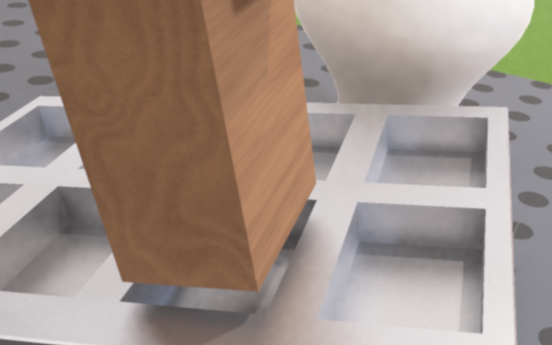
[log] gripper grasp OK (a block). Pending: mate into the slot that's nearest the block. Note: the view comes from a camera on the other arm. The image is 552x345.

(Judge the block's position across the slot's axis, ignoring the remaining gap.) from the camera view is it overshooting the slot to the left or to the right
to the right
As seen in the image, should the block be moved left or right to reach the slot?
Left
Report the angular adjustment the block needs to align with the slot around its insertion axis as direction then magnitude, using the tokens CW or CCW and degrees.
CCW 2
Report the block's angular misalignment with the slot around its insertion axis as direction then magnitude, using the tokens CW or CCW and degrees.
CW 2
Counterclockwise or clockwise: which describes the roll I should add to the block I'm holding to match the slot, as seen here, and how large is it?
Counterclockwise, 2°.
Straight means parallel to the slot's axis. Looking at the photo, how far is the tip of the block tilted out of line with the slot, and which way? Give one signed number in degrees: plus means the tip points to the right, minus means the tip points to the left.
2°
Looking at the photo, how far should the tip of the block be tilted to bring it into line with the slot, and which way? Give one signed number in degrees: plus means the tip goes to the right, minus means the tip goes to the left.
-2°
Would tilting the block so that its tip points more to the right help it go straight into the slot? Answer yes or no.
no
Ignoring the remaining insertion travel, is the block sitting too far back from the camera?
No.
